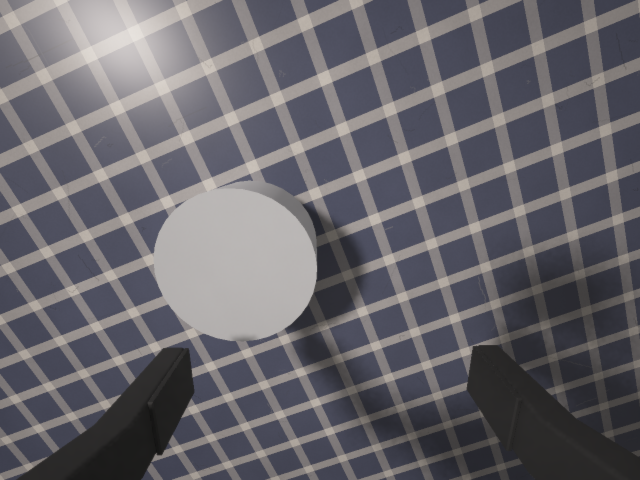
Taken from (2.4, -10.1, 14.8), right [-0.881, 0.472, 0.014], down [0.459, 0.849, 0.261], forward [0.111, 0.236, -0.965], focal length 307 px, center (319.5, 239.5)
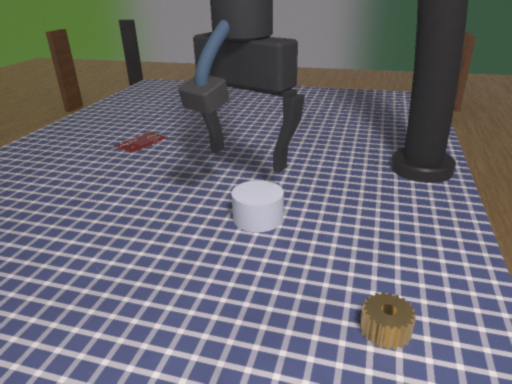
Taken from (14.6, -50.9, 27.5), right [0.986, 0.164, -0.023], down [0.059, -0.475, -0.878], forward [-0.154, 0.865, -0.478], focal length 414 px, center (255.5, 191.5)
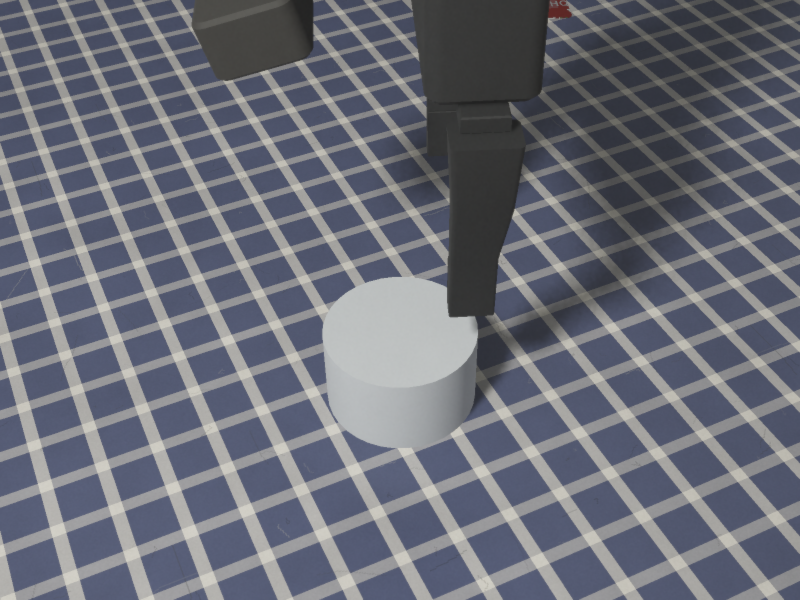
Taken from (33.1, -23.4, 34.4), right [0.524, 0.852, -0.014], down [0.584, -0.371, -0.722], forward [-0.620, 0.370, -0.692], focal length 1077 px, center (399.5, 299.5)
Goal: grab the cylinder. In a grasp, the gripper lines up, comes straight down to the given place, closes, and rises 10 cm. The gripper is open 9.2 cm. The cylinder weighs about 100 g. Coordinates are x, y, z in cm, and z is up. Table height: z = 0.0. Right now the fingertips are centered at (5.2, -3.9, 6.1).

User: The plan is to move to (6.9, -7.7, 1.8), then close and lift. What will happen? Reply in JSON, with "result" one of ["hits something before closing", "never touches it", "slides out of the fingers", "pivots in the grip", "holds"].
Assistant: {"result": "holds"}

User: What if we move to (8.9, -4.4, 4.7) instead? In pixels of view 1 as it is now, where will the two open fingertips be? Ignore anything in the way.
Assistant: (118, 374) and (357, 372)

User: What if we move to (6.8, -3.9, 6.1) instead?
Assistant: (150, 390) and (422, 388)

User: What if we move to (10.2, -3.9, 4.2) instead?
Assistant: (106, 390) and (332, 388)

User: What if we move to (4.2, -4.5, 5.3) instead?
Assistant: (212, 330) and (475, 328)
